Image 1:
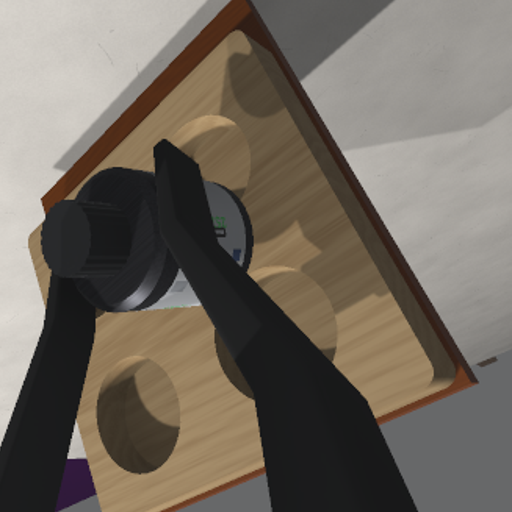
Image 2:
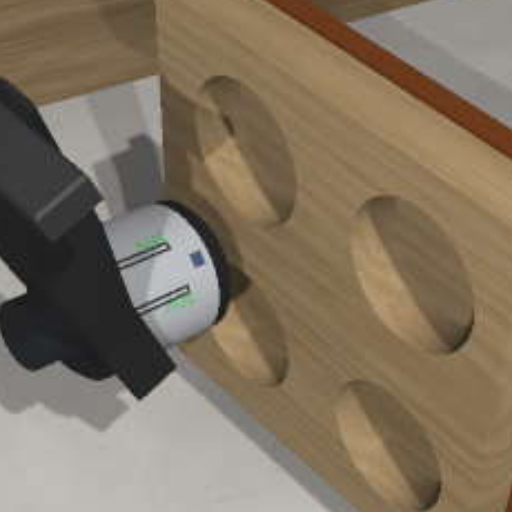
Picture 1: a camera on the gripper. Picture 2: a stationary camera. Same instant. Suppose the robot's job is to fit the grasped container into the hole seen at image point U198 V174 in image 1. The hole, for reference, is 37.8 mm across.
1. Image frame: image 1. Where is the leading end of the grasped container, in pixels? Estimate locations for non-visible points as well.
(204, 243)

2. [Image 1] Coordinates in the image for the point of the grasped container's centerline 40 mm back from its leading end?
(96, 239)

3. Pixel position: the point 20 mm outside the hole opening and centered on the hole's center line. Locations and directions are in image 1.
(156, 158)

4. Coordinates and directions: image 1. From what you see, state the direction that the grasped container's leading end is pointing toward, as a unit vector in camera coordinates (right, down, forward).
[0.69, -0.03, 0.72]

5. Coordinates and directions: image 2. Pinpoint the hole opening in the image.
(243, 325)

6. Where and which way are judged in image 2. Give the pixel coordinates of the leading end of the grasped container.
(190, 262)

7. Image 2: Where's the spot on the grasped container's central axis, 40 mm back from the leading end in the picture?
(54, 321)

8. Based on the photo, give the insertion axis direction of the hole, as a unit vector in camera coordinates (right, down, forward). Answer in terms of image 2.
[0.71, -0.45, 0.54]

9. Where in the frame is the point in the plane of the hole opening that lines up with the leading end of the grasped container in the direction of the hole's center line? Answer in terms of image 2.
(240, 237)

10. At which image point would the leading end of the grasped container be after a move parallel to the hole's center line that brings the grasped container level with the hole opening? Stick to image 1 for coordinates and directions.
(237, 252)

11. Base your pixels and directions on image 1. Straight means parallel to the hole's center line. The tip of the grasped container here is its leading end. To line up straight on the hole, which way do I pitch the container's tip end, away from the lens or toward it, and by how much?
Toward the lens, 3°

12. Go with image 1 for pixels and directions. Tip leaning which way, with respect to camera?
Away from the camera.

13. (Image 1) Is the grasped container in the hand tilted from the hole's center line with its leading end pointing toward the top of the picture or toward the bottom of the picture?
up

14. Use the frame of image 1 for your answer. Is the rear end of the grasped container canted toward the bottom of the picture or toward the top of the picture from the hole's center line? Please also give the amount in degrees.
down, 7°

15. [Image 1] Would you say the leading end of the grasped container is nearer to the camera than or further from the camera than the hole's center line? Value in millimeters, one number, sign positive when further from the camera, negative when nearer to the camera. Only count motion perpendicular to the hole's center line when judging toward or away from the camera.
-24

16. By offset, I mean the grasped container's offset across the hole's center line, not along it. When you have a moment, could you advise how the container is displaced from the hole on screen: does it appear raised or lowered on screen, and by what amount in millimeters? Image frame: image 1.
Lowered, 18 mm

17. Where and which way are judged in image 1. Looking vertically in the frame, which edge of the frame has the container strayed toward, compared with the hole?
The bottom edge

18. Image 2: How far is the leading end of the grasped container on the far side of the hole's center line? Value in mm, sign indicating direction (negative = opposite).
-22
